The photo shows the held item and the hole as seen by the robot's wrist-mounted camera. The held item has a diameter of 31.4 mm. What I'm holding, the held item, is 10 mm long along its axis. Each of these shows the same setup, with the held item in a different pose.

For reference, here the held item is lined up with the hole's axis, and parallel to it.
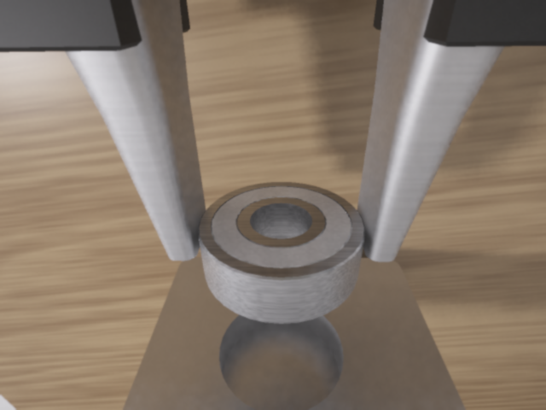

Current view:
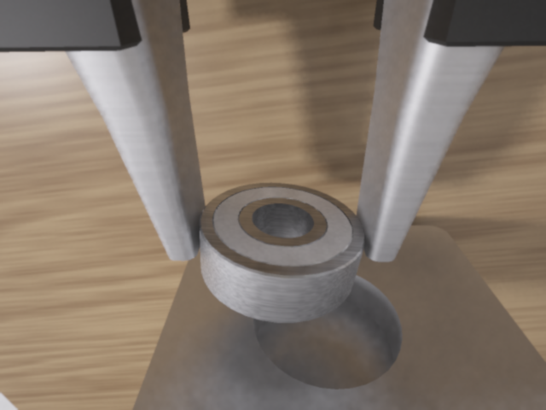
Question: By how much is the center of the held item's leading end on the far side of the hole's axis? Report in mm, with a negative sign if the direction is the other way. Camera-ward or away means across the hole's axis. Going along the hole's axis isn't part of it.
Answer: 2.4

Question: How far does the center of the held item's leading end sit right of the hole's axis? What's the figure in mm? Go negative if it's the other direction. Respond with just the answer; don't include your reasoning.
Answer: -10.7
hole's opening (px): (325, 316)
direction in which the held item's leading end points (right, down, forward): [-0.08, 0.86, 0.51]

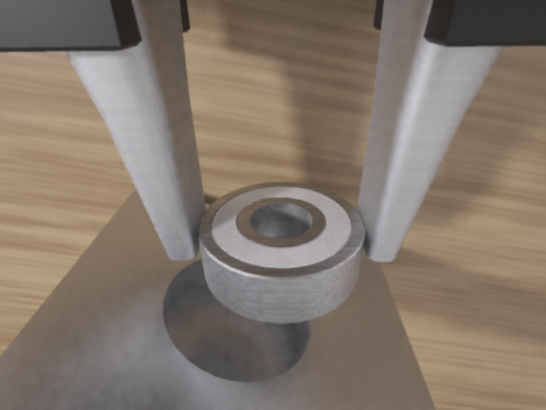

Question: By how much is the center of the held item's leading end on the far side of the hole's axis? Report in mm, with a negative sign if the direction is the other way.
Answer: 5.4

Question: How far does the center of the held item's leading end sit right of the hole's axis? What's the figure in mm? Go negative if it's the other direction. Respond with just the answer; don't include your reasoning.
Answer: 4.3
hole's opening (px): (240, 306)
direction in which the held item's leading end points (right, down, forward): [0.01, 0.85, 0.53]

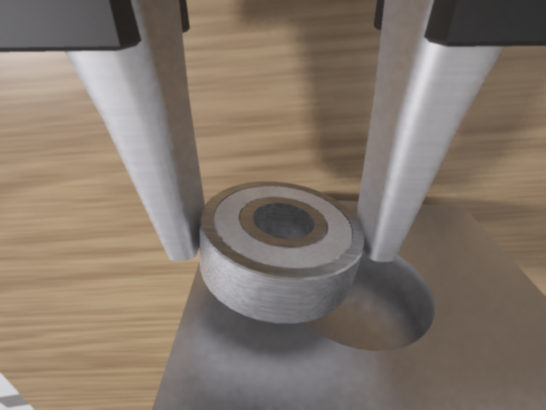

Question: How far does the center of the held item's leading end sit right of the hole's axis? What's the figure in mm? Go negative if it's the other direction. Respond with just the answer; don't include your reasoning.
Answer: -17.1
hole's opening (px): (355, 283)
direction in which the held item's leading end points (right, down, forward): [-0.12, 0.84, 0.52]

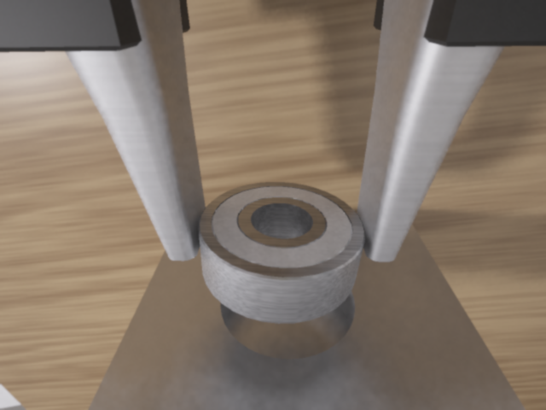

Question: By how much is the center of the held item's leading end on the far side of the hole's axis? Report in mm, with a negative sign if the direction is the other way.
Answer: -2.9

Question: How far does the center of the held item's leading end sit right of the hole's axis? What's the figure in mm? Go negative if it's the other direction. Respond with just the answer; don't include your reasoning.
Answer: -1.9
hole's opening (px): (287, 297)
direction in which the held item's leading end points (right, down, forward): [-0.04, 0.85, 0.53]

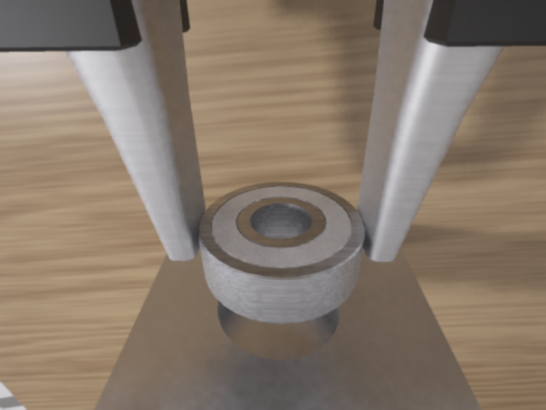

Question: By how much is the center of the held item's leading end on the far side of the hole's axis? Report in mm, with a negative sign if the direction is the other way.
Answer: -7.2

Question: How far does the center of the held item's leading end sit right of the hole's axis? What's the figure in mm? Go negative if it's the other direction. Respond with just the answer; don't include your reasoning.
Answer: 0.0
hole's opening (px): (278, 303)
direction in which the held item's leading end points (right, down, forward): [0.01, 0.85, 0.53]

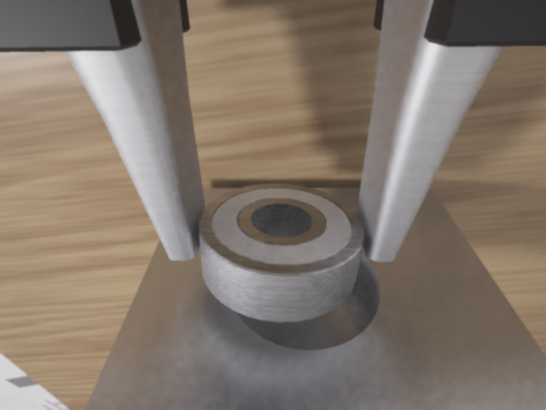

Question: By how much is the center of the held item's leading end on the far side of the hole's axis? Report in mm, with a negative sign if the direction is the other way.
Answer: 0.5

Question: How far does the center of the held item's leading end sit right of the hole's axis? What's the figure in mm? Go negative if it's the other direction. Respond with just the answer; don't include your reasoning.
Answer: -5.3
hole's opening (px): (303, 279)
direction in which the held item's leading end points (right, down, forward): [-0.04, 0.87, 0.50]

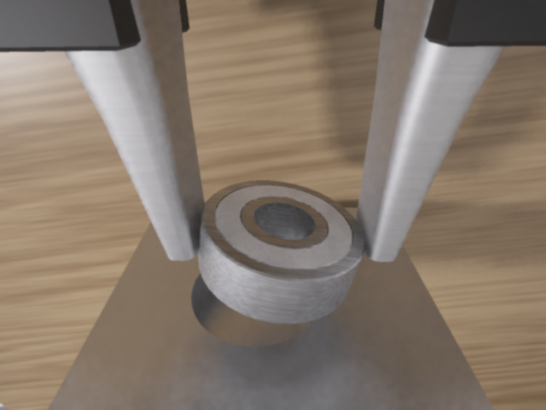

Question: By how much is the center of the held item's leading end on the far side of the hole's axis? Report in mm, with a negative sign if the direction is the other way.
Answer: -4.6

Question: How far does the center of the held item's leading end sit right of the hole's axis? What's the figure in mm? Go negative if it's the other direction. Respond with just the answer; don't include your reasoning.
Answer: 4.1
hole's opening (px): (258, 287)
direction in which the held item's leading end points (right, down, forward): [-0.17, 0.83, 0.53]
